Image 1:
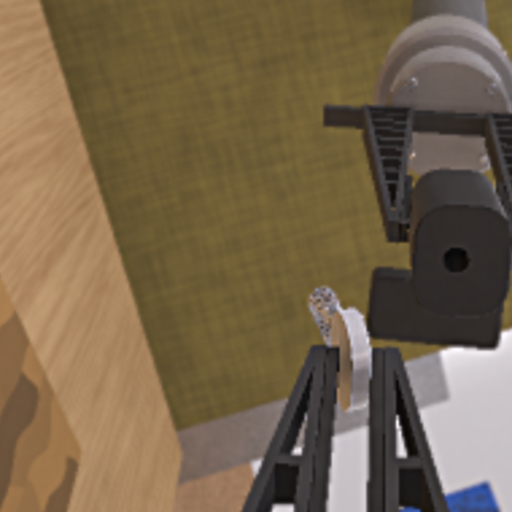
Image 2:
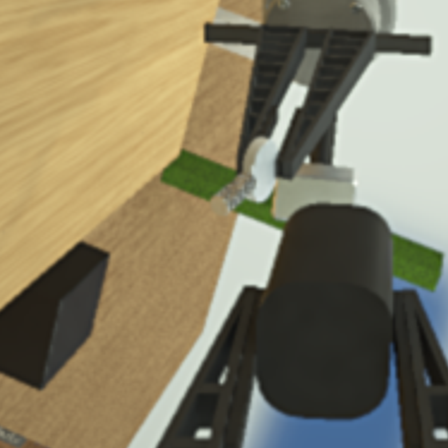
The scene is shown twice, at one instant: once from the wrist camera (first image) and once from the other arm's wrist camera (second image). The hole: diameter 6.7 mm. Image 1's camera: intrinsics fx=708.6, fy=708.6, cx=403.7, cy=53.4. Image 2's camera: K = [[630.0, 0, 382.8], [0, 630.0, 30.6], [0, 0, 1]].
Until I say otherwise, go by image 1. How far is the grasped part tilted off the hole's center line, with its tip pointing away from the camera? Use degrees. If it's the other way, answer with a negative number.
-7

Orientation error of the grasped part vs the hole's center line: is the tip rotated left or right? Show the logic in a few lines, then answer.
Tip at (321, 298)
20 mm back along its center line: (349, 358)
If it were straight, that would be at (310, 351)
The difference has a component of 37.8 px right
At about 5.31 px/mm, that's 37.8 / 5.31 = 7.1 mm
Its rear end leans asin(7.1 / 20) = 21° that way, so its tip points left
=> Left

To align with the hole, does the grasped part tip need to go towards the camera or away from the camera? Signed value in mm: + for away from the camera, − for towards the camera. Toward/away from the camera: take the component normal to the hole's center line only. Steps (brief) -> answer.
Tip at (321, 298), hole at (456, 260)
Gap along the axis ≈ 22.8 mm
Pushed straight in, it lands at (330, 253)
Its miss has a component of 8.3 px towards the camera
Scale that way ≈ 3.81 px/mm
Offset = 8.3 / 3.81 = 2.2 mm
=> 2.2

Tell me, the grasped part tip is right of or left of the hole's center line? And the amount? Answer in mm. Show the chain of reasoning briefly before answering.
Tip at (321, 298), hole at (456, 260)
Gap along the axis ≈ 22.8 mm
Pushed straight in, it lands at (330, 253)
Its miss has a component of 125.8 px left
Scale that way ≈ 4.04 px/mm
Offset = 125.8 / 4.04 = 31.1 mm
=> Left, 31.1 mm
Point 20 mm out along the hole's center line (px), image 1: (464, 300)
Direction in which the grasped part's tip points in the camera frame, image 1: [-0.37, -0.25, 0.89]
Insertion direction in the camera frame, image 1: [-0.02, -0.15, 0.99]
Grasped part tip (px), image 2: (218, 206)
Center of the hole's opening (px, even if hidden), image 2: (329, 263)
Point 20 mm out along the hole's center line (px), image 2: (336, 217)
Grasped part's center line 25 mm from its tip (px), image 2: (269, 162)
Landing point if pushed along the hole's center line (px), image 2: (192, 257)
